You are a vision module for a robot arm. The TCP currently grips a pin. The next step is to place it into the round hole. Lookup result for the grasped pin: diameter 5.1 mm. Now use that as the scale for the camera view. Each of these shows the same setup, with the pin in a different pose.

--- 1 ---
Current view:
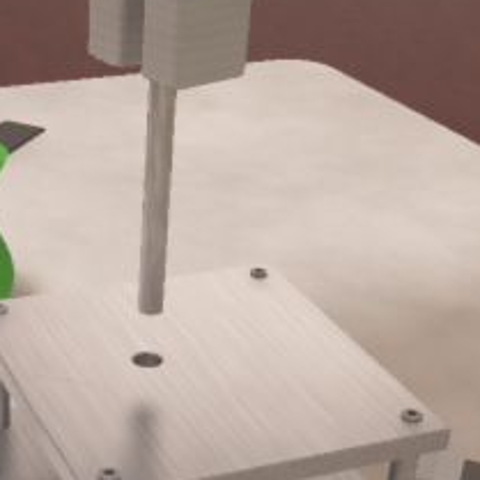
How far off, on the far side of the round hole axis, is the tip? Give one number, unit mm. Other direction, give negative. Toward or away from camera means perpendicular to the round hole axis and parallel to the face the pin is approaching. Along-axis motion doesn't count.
0.0
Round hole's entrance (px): [147, 359]

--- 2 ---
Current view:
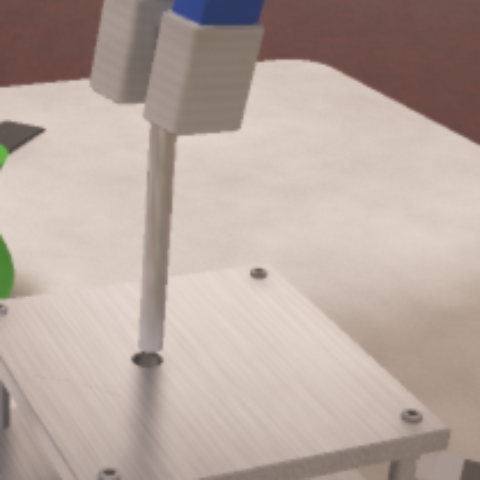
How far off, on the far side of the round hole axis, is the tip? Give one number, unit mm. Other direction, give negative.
1.1
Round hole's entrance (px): [147, 359]

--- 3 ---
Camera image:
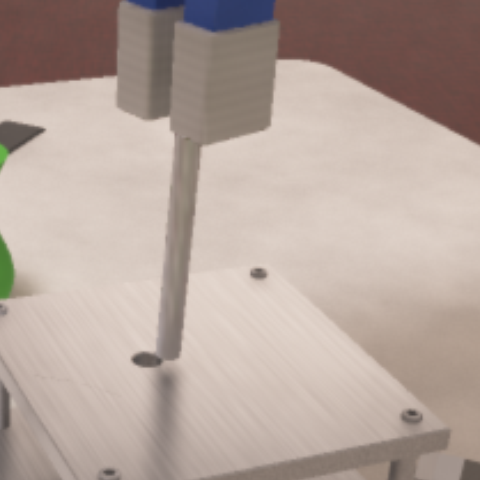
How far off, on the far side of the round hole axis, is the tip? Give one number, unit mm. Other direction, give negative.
-1.4
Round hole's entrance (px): [147, 359]

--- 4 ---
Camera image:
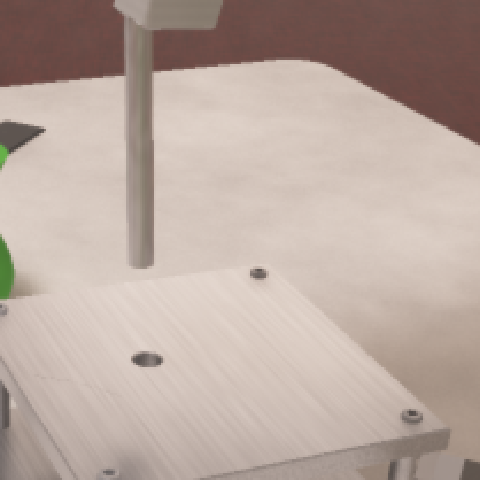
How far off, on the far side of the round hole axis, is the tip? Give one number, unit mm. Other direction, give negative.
-2.2
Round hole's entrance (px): [147, 359]

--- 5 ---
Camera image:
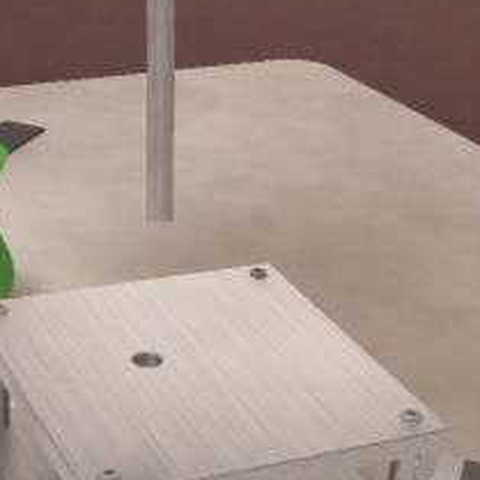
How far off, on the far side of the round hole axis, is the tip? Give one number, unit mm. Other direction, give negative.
3.6
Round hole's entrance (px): [147, 359]

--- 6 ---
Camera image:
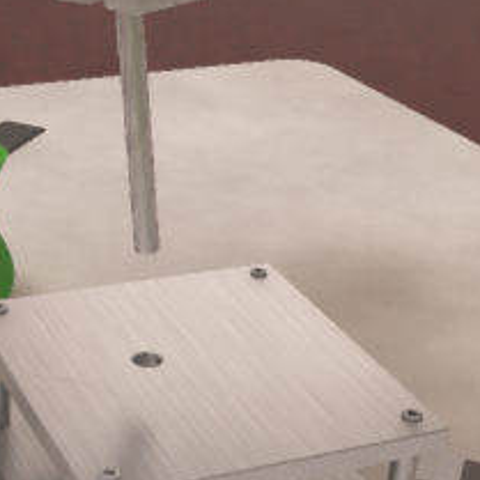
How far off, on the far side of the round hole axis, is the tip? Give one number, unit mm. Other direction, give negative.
7.7
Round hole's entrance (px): [147, 359]

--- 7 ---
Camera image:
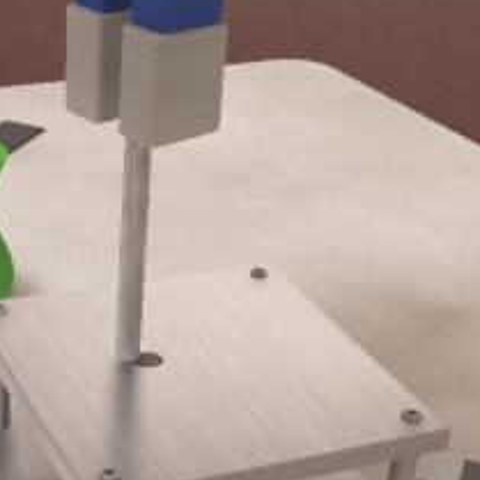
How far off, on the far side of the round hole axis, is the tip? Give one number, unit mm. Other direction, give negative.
-0.6
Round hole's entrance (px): [147, 359]

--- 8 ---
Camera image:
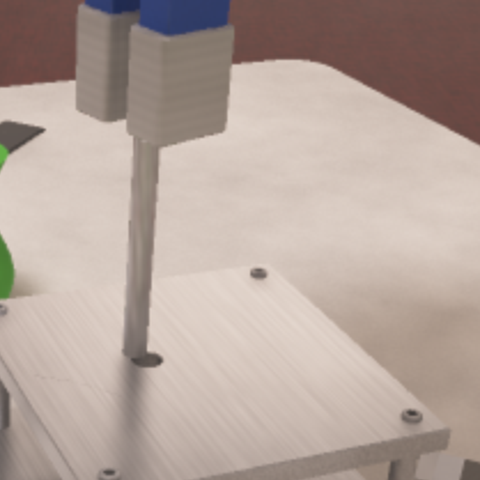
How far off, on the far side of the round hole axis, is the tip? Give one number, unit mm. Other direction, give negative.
2.4
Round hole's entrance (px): [147, 359]
